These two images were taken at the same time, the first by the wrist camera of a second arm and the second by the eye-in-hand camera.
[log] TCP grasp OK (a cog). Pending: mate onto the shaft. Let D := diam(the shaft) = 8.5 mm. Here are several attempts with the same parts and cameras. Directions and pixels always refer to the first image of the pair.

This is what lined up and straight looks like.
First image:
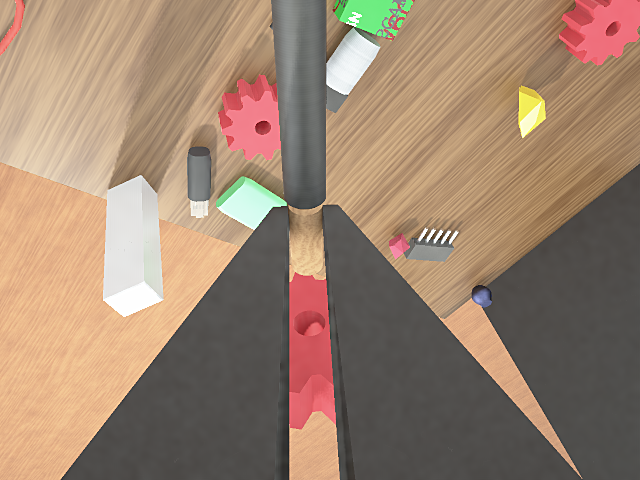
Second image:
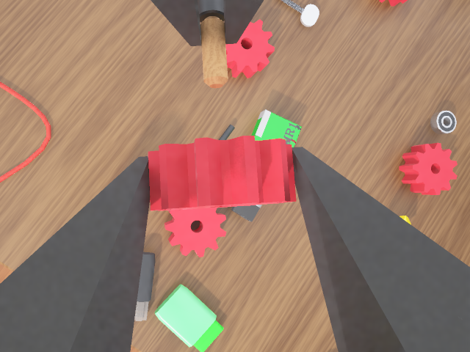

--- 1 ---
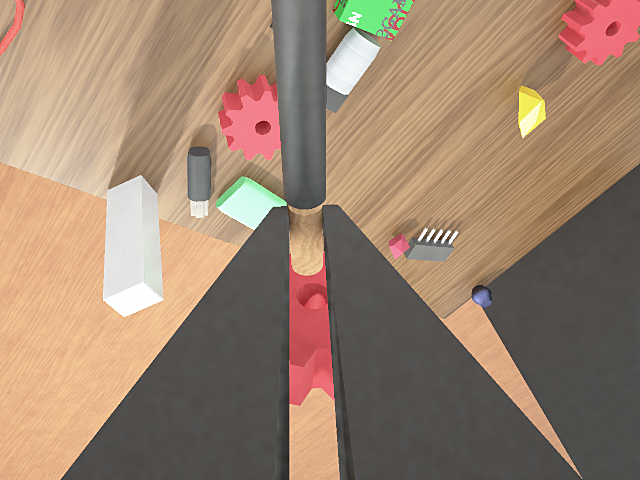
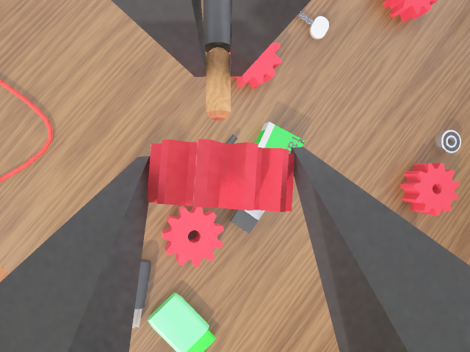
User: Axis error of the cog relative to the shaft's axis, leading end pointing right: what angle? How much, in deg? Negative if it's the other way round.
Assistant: 4.5

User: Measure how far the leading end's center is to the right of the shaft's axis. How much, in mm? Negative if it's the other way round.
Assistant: 1

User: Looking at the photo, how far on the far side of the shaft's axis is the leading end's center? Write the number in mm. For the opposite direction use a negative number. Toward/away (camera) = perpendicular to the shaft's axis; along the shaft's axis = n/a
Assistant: 0
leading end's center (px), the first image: (313, 295)
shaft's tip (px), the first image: (307, 269)
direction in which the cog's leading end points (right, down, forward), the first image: [0.06, -0.74, -0.67]
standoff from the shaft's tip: 11 mm

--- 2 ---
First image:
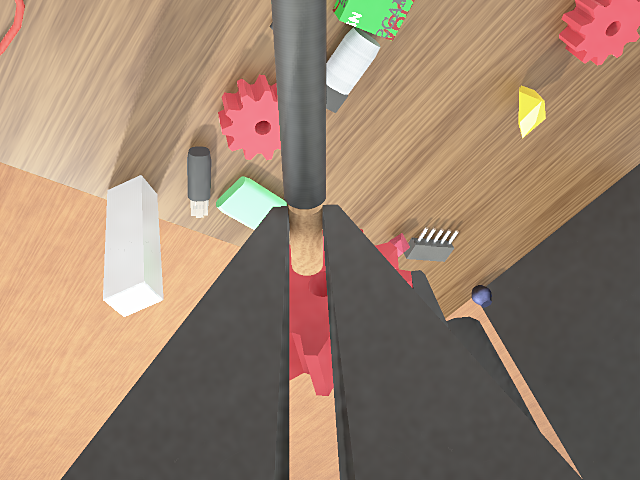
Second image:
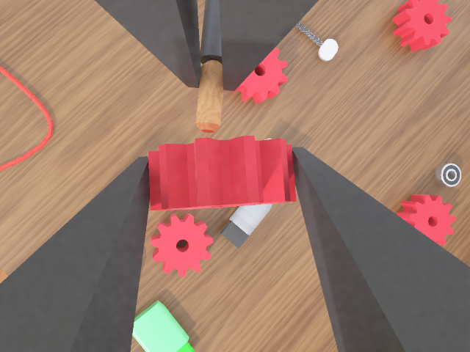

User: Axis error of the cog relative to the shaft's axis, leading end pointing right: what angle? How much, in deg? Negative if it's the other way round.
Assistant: -8.5

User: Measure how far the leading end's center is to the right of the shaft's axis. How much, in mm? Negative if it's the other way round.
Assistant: 5

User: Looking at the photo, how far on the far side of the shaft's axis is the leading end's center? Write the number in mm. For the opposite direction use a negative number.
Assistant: 1
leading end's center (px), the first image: (325, 283)
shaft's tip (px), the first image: (307, 269)
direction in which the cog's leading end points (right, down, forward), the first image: [-0.16, -0.74, -0.66]
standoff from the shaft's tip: 6 mm

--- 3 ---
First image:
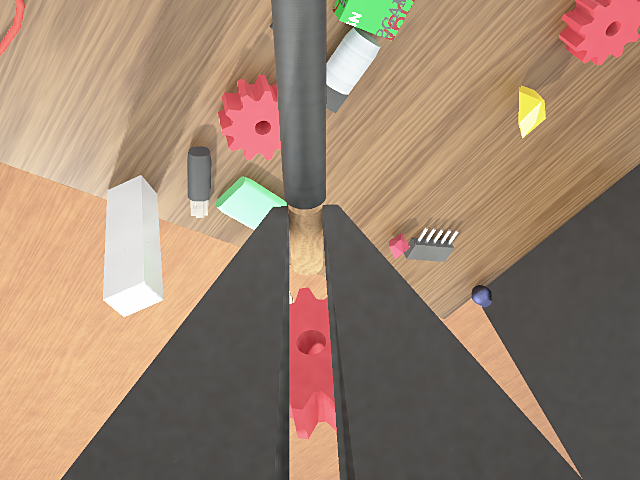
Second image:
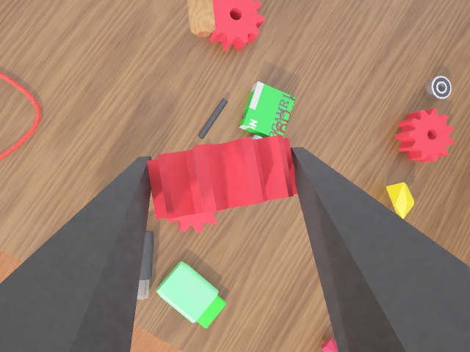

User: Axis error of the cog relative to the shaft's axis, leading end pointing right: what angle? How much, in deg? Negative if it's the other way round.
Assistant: -3.6

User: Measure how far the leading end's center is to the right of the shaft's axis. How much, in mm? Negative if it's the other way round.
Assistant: 0

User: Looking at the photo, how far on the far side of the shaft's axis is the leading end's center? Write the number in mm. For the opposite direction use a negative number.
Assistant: 5
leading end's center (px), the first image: (311, 342)
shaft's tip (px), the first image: (307, 269)
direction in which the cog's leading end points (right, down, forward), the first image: [-0.08, -0.73, -0.67]
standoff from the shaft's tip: 39 mm

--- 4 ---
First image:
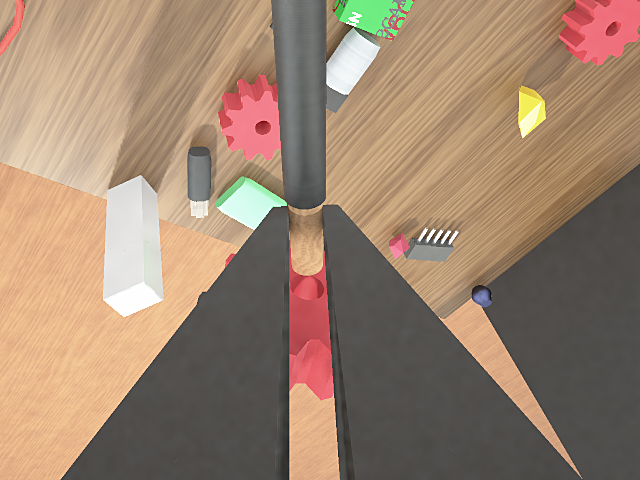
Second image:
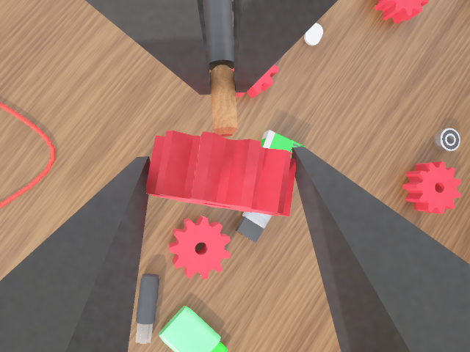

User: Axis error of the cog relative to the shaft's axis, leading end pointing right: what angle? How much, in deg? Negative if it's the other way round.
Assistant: 12.6

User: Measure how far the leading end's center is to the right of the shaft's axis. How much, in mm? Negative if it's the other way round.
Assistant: 0

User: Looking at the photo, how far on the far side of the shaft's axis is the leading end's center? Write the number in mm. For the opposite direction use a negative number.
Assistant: -1
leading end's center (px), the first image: (307, 286)
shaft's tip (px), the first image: (307, 269)
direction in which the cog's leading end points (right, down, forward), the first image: [0.20, -0.76, -0.62]
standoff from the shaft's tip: 5 mm
